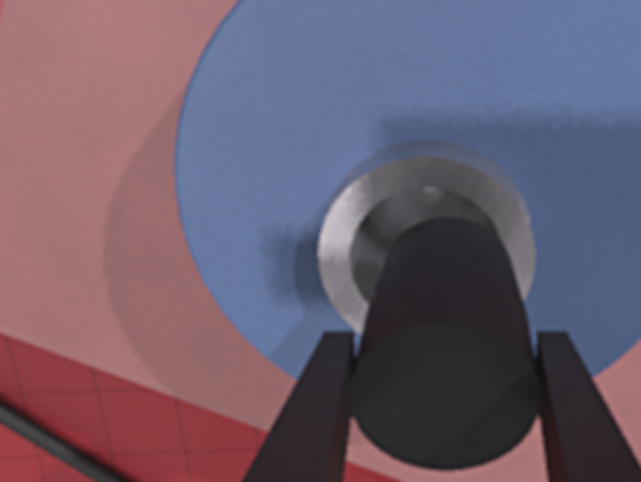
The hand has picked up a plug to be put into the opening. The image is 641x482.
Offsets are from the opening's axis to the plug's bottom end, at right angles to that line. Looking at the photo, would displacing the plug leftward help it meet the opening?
Yes
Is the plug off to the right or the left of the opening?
It's off to the right.
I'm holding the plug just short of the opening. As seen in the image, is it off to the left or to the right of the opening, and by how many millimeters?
To the right, 3 mm
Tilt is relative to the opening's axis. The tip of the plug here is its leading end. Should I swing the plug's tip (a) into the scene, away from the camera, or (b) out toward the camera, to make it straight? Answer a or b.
a
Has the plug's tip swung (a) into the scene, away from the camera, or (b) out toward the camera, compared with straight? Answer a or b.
b
